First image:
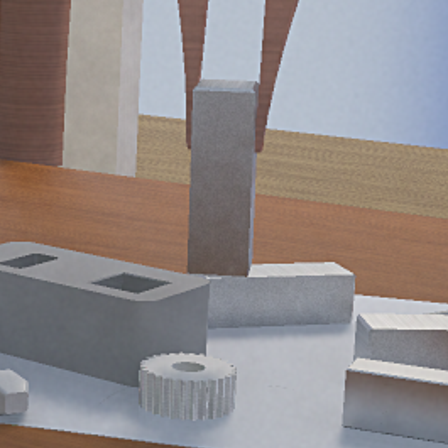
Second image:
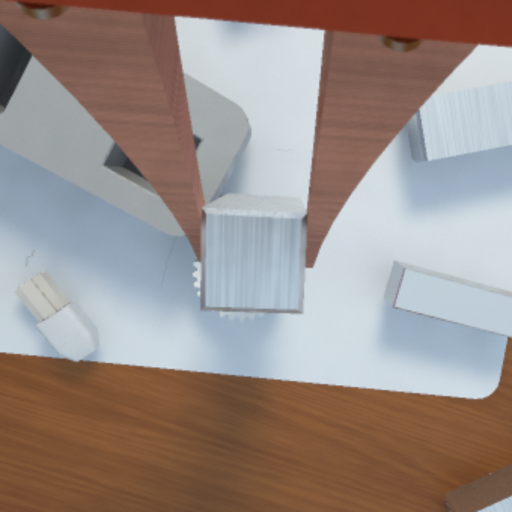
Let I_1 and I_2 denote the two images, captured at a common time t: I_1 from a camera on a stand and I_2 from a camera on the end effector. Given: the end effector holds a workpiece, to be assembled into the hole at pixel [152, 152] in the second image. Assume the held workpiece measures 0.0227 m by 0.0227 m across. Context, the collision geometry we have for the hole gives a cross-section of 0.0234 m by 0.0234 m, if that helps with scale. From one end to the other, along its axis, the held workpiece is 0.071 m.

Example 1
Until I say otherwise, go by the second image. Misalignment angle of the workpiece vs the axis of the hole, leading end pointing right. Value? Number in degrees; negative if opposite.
+1
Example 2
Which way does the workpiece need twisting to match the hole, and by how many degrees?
Clockwise, 27°
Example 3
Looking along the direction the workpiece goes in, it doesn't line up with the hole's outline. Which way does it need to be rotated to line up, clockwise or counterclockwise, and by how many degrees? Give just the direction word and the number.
clockwise 27
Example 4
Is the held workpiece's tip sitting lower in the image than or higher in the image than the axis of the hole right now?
Lower
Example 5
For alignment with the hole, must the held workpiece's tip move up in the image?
Yes
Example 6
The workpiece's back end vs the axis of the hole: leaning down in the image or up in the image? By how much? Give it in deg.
Down, 1°
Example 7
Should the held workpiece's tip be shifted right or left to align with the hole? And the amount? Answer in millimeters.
Left, 35.8 mm
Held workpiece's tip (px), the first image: (219, 270)
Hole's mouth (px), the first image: (129, 282)
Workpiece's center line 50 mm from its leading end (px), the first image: (224, 140)
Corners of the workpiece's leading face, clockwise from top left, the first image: (196, 262), (248, 265), (244, 279), (190, 275)
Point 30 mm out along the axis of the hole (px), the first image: (133, 208)
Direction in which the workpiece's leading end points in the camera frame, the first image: [-0.01, 0.97, 0.23]
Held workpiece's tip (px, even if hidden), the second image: (263, 230)
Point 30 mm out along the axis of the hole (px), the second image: (133, 149)
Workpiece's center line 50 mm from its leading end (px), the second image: (257, 250)
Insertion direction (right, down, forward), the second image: [-0.14, -0.19, 0.97]
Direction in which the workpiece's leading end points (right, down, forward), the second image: [-0.13, -0.21, 0.97]
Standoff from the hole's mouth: 13.2 mm
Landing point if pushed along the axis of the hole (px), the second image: (264, 227)
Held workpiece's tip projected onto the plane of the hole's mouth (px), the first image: (217, 304)
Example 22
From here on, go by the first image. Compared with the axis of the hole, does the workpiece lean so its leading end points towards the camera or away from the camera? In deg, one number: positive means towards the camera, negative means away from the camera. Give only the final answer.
-1
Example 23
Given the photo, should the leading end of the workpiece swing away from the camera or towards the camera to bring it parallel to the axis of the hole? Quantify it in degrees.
Towards, 1°
